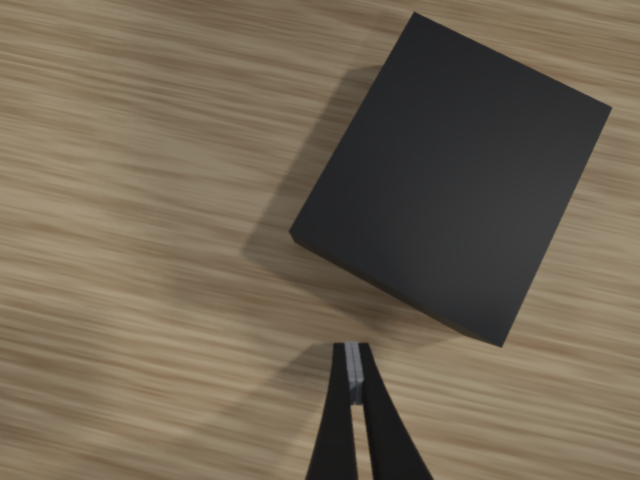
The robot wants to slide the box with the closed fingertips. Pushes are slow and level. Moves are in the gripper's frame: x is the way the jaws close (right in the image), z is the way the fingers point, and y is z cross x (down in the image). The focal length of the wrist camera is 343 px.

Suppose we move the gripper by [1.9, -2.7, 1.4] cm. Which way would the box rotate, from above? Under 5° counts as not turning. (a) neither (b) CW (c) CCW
a

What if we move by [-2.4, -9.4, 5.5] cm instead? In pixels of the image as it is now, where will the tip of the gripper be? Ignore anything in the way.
[286, 54]

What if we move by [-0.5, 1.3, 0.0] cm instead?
[333, 384]

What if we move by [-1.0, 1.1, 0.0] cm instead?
[318, 378]
